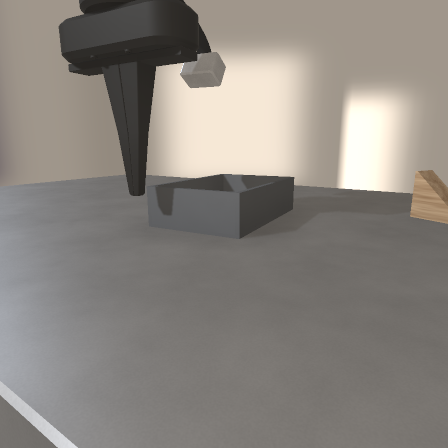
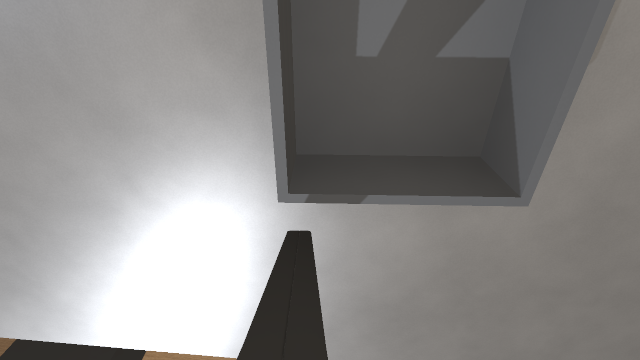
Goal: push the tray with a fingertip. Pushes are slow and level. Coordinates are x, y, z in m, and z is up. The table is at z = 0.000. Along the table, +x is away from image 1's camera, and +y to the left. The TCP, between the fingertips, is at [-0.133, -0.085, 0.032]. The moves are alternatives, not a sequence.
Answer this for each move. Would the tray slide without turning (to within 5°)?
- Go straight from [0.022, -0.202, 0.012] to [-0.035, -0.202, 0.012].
No.
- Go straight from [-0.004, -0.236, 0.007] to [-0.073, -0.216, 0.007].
No.
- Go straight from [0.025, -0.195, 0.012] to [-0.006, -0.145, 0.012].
No.
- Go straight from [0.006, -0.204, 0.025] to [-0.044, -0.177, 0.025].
Yes.
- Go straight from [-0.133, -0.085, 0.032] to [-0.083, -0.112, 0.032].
No.
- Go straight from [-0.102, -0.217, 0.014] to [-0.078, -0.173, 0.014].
Yes.
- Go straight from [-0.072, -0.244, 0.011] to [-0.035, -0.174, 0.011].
No.
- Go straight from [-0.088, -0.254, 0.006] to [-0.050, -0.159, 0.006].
No.
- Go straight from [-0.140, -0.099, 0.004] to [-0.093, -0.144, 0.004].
Yes.
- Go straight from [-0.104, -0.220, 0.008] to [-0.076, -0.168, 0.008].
Yes.
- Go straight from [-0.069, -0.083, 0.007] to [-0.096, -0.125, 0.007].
No.
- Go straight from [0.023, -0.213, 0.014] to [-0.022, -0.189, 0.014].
Yes.
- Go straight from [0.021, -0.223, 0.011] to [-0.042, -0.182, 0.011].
Yes.
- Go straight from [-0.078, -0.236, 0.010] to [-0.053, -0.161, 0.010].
No.
